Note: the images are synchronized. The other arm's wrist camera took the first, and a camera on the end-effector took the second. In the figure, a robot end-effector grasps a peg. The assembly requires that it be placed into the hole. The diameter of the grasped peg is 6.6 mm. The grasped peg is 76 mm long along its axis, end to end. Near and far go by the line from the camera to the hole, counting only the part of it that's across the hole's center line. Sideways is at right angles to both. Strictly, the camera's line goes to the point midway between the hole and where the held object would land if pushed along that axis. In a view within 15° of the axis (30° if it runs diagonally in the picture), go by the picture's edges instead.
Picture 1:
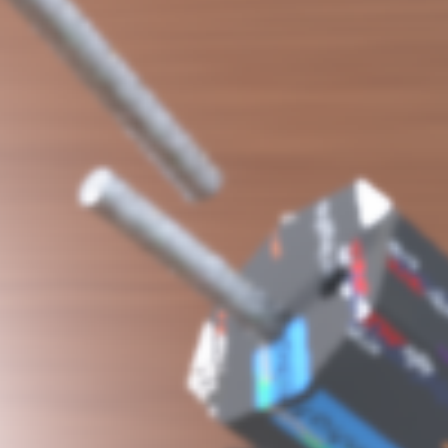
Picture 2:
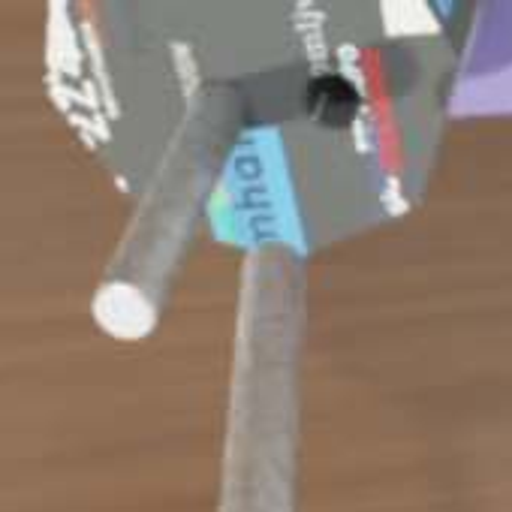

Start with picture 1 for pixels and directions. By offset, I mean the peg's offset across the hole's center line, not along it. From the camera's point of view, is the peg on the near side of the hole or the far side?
The near side.
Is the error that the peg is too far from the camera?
No
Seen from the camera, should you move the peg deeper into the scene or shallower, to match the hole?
Deeper
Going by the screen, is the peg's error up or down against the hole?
The error is down on the screen.
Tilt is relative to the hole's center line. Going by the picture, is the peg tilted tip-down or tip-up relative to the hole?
tip-down
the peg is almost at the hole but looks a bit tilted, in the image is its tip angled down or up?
its tip is angled down.
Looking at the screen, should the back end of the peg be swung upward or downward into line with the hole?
downward
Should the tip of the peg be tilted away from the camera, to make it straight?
No
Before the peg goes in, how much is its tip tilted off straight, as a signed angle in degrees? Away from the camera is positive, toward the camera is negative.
+7°
